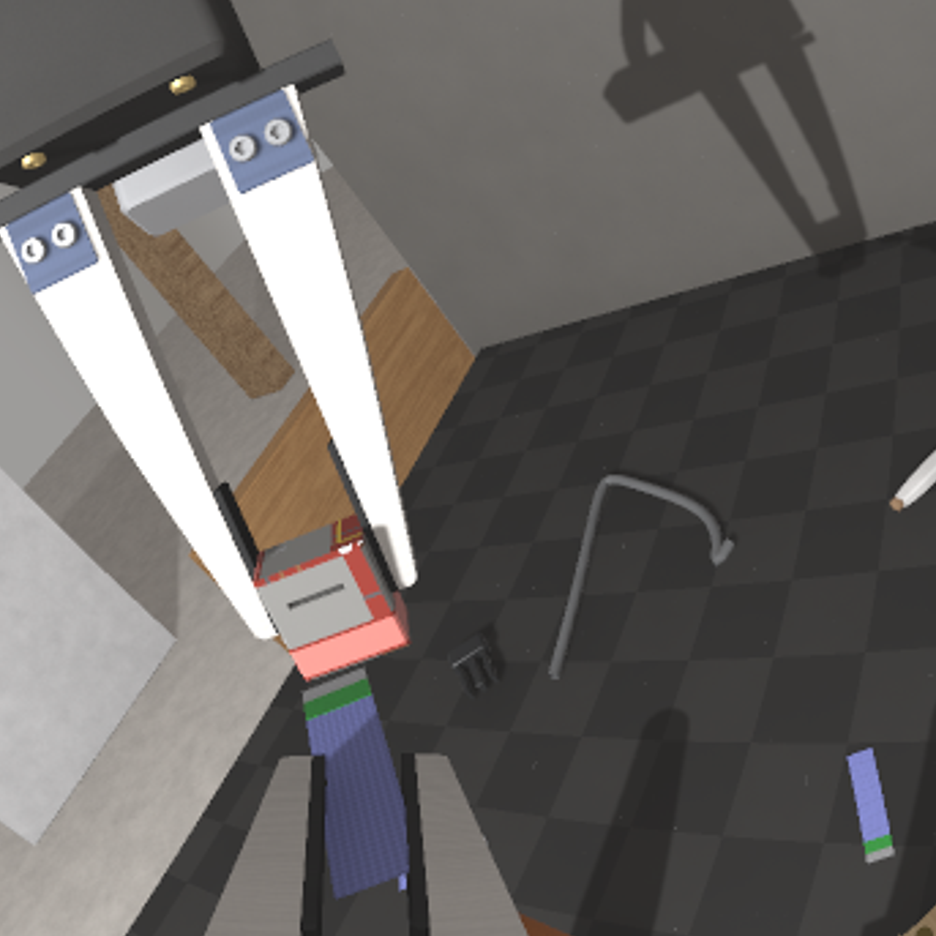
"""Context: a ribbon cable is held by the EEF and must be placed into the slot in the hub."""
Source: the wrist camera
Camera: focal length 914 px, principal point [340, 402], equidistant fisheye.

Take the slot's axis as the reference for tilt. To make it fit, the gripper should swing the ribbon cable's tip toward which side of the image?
Right
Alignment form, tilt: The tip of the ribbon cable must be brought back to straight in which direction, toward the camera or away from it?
The tip must be brought back 5° toward the camera.
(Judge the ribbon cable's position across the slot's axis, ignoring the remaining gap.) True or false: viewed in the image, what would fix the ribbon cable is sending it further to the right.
False
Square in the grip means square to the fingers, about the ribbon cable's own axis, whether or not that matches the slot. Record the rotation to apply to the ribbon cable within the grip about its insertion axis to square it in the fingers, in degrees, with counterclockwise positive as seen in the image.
-21°
